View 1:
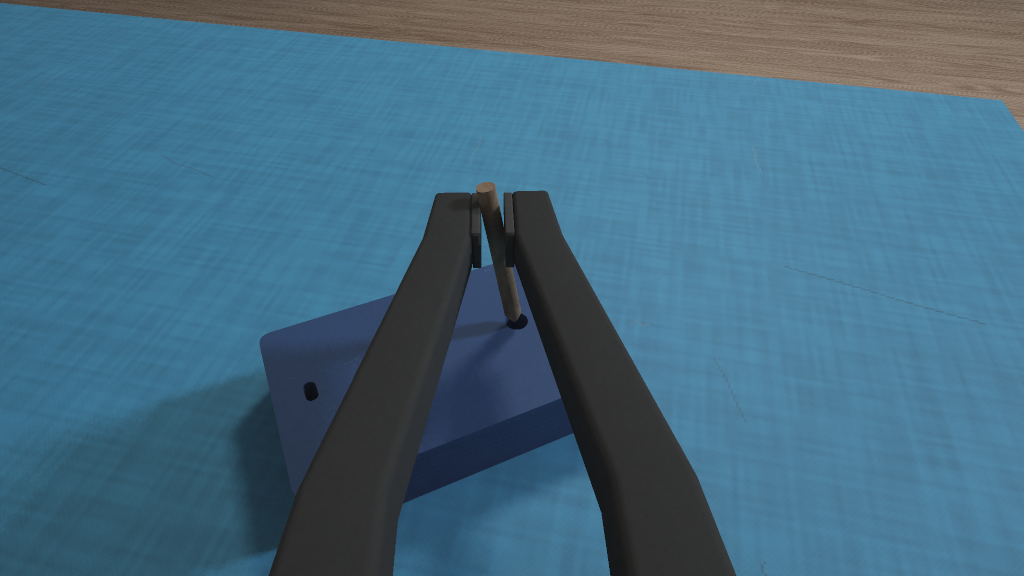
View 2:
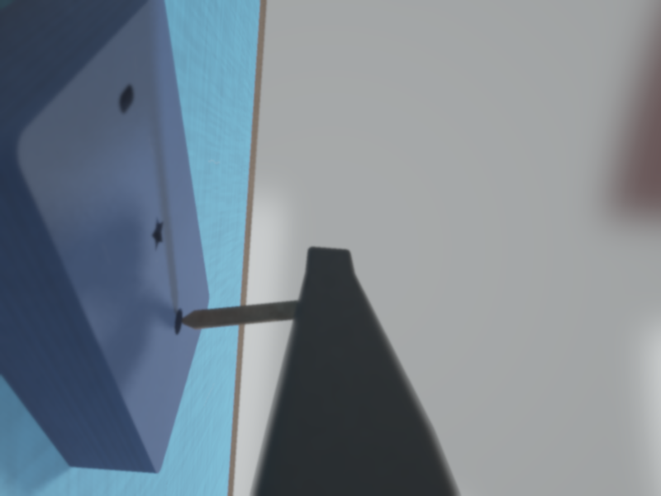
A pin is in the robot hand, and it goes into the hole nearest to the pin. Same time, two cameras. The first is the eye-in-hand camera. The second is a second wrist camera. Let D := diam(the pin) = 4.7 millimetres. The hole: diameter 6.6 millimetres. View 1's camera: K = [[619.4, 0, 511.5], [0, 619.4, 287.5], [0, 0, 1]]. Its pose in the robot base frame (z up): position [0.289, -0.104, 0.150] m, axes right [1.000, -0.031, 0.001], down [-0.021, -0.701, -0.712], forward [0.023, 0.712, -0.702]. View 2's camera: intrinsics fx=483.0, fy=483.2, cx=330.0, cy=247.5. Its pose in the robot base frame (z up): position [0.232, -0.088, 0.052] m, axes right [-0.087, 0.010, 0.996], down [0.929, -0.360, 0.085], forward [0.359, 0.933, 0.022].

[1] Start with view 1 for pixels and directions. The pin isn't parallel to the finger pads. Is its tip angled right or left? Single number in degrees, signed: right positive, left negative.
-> +9

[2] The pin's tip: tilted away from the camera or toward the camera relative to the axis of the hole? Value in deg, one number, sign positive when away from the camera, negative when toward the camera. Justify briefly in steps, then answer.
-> Tip at [514, 319]
30 mm back along its center line: [495, 233]
If it were straight, that would be at [514, 238]
The difference has a component of 5.9 px away from the camera
At about 2.57 px/mm, that's 5.9 / 2.57 = 2.3 mm
Its tail end leans asin(2.3 / 30) = 4° that way, so its tip points toward the camera
So: -4

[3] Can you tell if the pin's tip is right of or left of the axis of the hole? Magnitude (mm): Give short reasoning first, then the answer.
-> Tip at [514, 319], hole at [516, 321]
Gap along the axis ≈ 1.3 mm
Pushed straight in, it lands at [514, 322]
Its miss has a component of 2.1 px left
Scale that way ≈ 3.52 px/mm
Offset = 2.1 / 3.52 = 0.6 mm
So: left, 0.6 mm

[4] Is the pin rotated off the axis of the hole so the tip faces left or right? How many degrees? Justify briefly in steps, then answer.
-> Tip at [514, 319]
30 mm back along its center line: [495, 233]
If it were straight, that would be at [514, 238]
The difference has a component of 19.4 px left
At about 4.0 px/mm, that's 19.4 / 4.0 = 4.8 mm
Its tail end leans asin(4.8 / 30) = 9° that way, so its tip points right
So: right, 9°
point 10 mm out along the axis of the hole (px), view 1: [516, 296]
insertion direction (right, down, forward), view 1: [0.00, 0.71, 0.70]
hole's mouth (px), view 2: [178, 321]
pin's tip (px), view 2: [183, 321]
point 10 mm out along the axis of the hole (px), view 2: [219, 324]
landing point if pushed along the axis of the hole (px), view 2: [177, 320]

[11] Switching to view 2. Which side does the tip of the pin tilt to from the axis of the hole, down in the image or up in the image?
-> down
